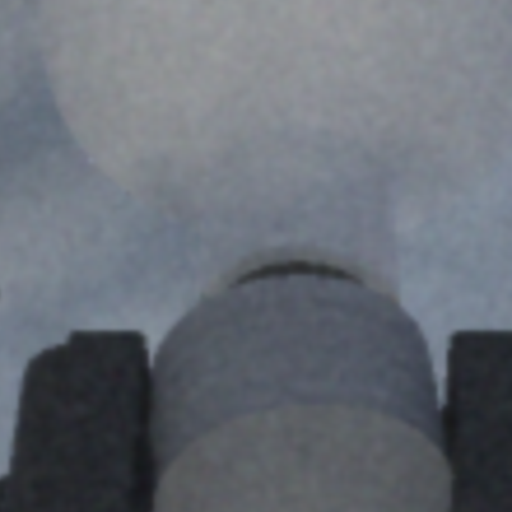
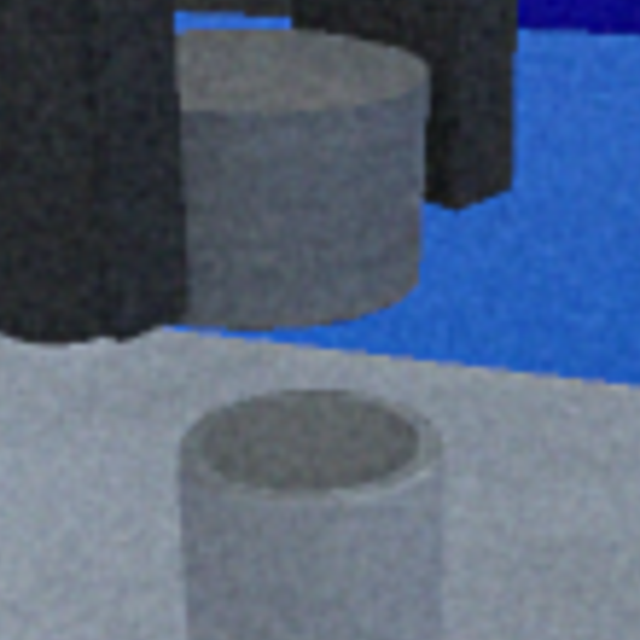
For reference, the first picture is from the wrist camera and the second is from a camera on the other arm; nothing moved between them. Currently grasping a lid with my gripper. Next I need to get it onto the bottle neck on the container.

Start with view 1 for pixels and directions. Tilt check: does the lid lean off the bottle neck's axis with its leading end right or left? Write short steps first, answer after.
Leading end at (290, 376)
10 mm back along its center line: (299, 463)
If it were straight, that would be at (289, 464)
The difference has a component of 9.8 px right
At about 12.05 px/mm, that's 9.8 / 12.05 = 0.8 mm
Its rear end leans asin(0.8 / 10) = 5° that way, so its leading end points left
=> Left
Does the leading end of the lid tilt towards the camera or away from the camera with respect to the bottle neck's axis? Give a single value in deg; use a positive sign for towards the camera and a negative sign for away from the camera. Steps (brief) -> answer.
Leading end at (290, 376)
10 mm back along its center line: (299, 463)
If it were straight, that would be at (289, 464)
The difference has a component of 1.0 px towards the camera
At about 7.81 px/mm, that's 1.0 / 7.81 = 0.1 mm
Its rear end leans asin(0.1 / 10) = 1° that way, so its leading end points away from the camera
=> -1
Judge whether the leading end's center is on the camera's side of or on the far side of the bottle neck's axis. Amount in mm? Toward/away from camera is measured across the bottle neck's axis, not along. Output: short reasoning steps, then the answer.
View 1: leading end at (290, 376), bottle neck at (298, 322)
View 2: leading end at (245, 274), bottle neck at (309, 442)
Let g be the gap along the axis, d the offset away from view 1's camera, and s the offset to the right in view 1
s ≈ -0.7 mm
In view 1 it looks 4.7 mm out along the axis: 0.71 g + 0.7 d = 4.7
In view 2 it looks 12.0 mm out along the axis: 0.9 g - 0.31 d + 0.3 s = 12.0
Solving: g = 11.8 mm, d = -5.2 mm
=> 5.2 mm to the camera's side
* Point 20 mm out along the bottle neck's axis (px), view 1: (298, 488)
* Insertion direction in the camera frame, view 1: [0.00, -0.69, 0.72]
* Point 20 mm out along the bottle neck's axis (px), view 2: (300, 176)
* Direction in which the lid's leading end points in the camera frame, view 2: [-0.01, 0.91, 0.42]
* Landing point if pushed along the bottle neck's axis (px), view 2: (252, 424)
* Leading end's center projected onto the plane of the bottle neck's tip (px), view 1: (290, 282)
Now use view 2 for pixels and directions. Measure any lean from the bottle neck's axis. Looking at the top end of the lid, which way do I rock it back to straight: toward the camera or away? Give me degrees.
Toward the camera, 4°
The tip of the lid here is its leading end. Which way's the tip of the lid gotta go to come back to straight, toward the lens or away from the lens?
Away
